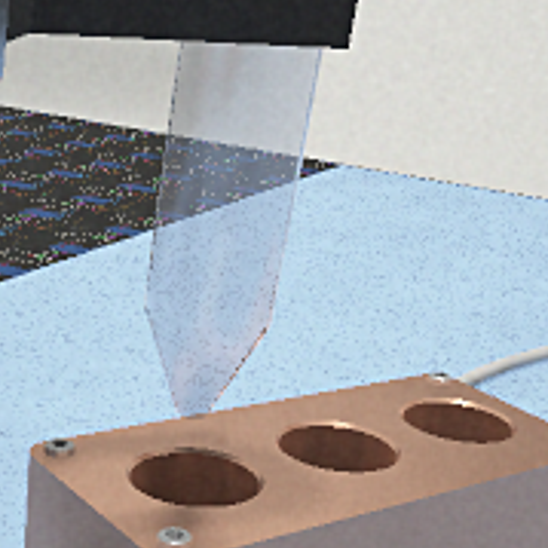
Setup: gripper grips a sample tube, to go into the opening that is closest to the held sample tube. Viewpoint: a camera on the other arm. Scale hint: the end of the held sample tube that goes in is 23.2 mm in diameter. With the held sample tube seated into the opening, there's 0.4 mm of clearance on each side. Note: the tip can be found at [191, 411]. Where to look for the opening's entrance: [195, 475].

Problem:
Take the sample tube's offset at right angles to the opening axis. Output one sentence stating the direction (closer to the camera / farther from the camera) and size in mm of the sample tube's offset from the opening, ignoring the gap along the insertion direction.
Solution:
The sample tube is 7.0 mm farther from the camera.

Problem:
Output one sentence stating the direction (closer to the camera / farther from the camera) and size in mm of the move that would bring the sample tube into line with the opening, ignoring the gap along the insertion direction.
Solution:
Move it 7.0 mm closer to the camera.

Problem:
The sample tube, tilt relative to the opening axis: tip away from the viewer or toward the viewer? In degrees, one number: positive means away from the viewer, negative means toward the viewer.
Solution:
8

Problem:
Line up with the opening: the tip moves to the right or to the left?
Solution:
right

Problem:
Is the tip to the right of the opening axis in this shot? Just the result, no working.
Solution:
no

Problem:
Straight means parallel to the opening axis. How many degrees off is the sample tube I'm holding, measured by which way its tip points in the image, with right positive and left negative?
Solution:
-4°

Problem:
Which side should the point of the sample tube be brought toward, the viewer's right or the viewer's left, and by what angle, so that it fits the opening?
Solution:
The viewer's right, 4°

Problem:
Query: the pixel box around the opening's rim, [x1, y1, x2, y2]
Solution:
[130, 449, 260, 505]

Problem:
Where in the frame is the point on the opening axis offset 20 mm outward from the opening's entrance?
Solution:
[205, 373]

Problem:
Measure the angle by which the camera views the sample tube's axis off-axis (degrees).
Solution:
60

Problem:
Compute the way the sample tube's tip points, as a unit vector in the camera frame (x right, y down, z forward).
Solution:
[-0.16, 0.89, 0.42]

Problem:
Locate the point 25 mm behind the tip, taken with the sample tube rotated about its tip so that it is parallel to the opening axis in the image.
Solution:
[203, 282]

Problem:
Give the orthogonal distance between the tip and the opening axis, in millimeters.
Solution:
7.2
